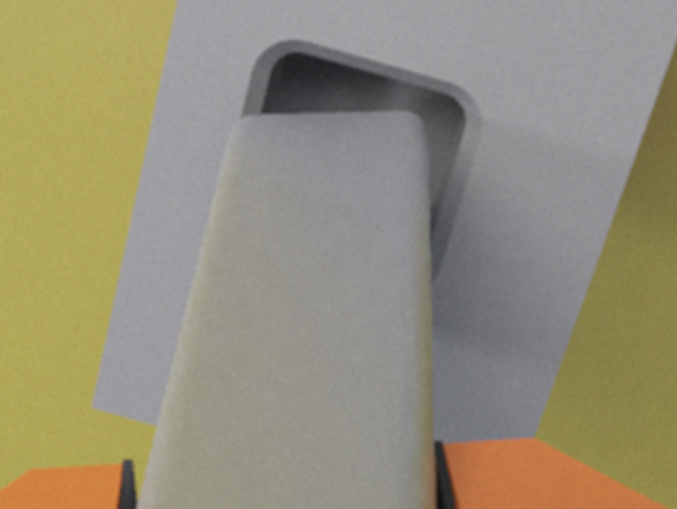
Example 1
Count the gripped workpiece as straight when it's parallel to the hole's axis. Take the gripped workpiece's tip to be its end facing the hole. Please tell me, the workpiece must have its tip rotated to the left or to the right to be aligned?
To the right.
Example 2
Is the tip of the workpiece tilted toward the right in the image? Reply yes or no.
no
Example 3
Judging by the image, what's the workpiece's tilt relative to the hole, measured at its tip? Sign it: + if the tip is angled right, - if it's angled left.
-4°
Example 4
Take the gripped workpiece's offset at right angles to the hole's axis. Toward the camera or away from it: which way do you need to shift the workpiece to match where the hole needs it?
Toward
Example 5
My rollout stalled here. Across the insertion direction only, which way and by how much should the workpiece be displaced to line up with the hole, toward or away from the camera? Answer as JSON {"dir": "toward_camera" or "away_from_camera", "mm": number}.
{"dir": "toward_camera", "mm": 2.3}
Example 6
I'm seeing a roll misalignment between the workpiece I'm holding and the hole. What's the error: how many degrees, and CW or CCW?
17° CCW
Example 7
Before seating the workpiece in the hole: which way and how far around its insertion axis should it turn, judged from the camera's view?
clockwise 17°
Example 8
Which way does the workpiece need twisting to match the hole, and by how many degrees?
Clockwise, 17°
